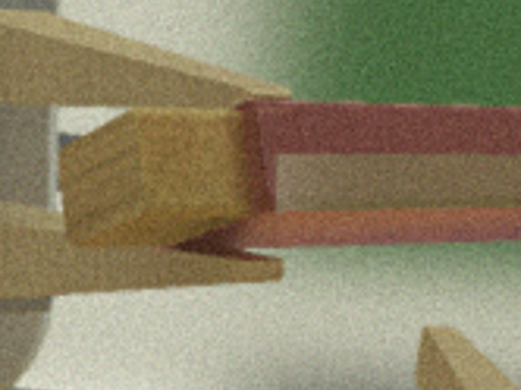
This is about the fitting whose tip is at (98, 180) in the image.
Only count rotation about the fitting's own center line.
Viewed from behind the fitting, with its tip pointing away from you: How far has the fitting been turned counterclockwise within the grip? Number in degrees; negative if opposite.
-17
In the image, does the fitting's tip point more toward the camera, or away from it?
toward
